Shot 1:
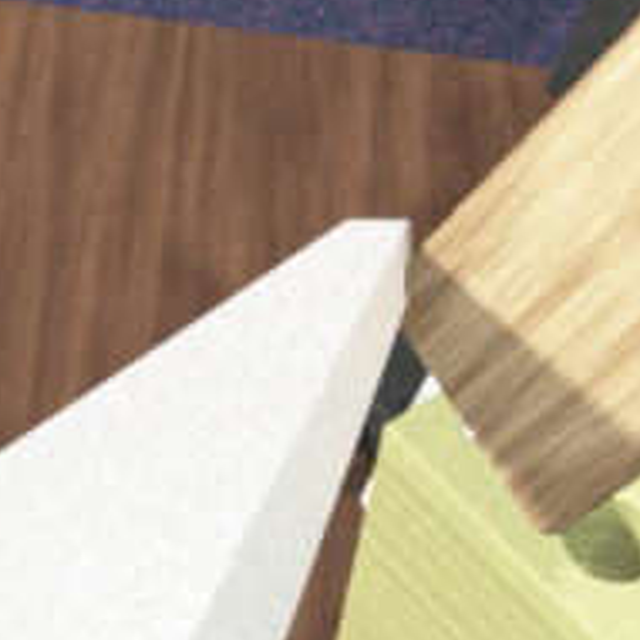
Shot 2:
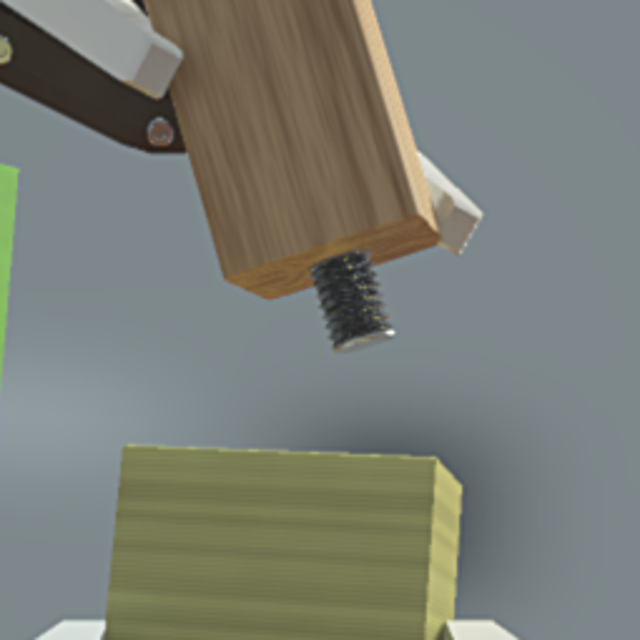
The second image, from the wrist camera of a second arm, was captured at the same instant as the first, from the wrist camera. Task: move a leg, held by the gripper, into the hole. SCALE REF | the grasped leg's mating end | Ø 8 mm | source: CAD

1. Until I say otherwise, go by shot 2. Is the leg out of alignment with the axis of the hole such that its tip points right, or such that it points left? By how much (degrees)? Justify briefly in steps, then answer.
Tip at (364, 344)
30 mm back along its center line: (293, 107)
If it were straight, that would be at (381, 105)
The difference has a component of 87.8 px left
At about 8.26 px/mm, that's 87.8 / 8.26 = 10.6 mm
Its back end leans asin(10.6 / 30) = 21° that way, so its tip points right
Final answer: 21° right
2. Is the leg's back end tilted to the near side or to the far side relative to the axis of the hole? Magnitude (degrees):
4° to the near side
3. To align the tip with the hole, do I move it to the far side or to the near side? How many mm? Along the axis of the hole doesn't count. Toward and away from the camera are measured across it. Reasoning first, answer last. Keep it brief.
Shot 2: tip at (364, 344), hole at (254, 463)
Shot 1: tip at (492, 414), hole at (616, 535)
Let g be the gap along the axis, d the offset away from shot 2's camera, and s the offset to the right in shot 2
s ≈ 11.5 mm
In shot 2 it looks 15.1 mm out along the axis: 0.99 g - 0.14 d = 15.1
In shot 1 it looks 5.8 mm out along the axis: 0.6 g - 0.77 d + 0.2 s = 5.8
Solving: g = 16.4 mm, d = 8.2 mm
Final answer: 8.2 mm to the near side
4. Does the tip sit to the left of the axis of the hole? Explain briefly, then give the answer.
Tip at (364, 344), hole at (254, 463)
Gap along the axis ≈ 16.4 mm
Pushed straight in, it lands at (354, 481)
Its miss has a component of 101.2 px right
Scale that way ≈ 8.78 px/mm
Offset = 101.2 / 8.78 = 11.5 mm
Final answer: no
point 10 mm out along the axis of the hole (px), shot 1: (639, 468)
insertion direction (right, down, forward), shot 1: [-0.21, 0.78, 0.59]
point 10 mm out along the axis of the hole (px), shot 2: (261, 376)
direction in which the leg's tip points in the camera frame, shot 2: [0.28, 0.95, -0.11]
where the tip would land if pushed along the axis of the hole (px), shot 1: (461, 529)
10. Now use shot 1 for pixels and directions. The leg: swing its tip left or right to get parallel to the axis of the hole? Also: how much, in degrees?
21° right
